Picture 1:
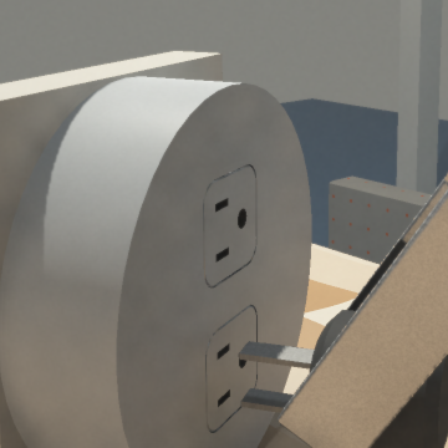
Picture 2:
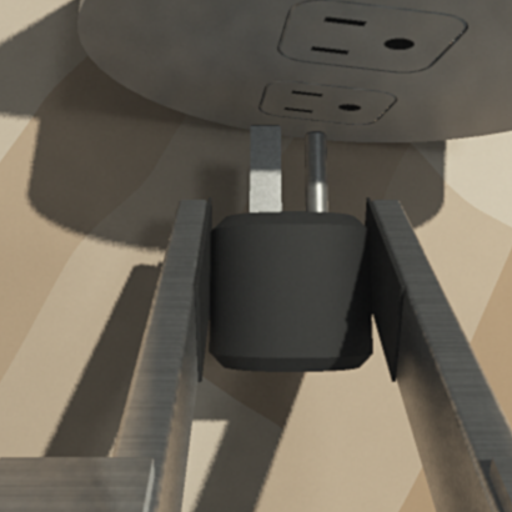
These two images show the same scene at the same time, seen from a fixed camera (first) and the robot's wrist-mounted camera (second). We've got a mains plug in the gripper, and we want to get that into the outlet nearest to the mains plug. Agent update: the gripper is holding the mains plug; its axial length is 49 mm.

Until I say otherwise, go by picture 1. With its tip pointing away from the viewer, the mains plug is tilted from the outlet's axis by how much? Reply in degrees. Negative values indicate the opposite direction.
-5
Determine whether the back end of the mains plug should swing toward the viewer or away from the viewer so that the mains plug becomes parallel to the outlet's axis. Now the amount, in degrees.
toward, 5°
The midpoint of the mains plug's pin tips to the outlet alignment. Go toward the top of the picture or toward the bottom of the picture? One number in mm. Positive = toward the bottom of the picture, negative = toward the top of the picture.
+2
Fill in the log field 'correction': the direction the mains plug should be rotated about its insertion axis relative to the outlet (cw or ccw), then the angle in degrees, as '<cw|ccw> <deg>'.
cw 5
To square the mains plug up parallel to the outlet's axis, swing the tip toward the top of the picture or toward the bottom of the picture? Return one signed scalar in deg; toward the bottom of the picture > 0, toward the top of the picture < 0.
-2
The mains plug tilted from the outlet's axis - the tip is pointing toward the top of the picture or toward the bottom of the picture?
down
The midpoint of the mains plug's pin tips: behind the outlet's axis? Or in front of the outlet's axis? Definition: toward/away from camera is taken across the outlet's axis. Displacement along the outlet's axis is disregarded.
in front
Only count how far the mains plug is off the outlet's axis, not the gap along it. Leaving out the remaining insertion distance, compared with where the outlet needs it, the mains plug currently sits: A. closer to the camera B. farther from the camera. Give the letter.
A
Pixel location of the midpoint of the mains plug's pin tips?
(251, 363)
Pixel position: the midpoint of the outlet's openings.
(233, 366)
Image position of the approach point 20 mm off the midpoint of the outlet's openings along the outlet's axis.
(304, 380)
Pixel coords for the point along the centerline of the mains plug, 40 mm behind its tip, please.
(412, 386)
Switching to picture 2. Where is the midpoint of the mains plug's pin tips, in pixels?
(288, 133)
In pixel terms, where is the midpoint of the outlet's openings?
(324, 104)
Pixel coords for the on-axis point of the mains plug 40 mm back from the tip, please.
(290, 322)
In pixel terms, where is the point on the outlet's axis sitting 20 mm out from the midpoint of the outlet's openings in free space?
(318, 189)
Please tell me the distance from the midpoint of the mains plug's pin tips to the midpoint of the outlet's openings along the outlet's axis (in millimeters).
9 mm
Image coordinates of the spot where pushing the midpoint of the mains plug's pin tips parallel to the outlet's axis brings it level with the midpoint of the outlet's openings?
(291, 92)
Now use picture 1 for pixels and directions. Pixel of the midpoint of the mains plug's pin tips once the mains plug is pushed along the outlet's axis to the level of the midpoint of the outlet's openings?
(217, 356)
